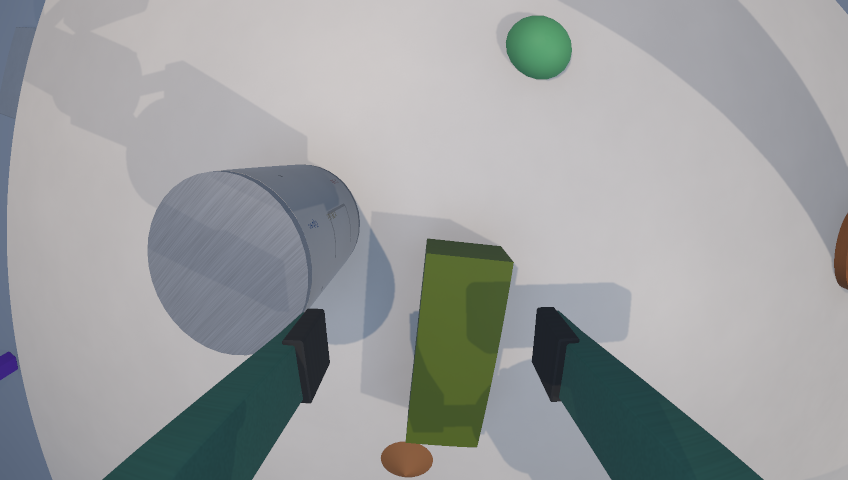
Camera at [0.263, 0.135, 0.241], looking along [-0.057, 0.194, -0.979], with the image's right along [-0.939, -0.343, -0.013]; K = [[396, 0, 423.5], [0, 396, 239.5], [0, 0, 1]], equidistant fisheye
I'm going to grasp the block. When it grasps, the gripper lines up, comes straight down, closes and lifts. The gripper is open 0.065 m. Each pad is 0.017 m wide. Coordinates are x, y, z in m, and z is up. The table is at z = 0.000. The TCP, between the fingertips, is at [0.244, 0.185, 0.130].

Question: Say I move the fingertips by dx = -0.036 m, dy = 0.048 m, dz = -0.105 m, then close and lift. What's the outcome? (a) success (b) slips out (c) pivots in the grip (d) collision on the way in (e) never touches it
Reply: a
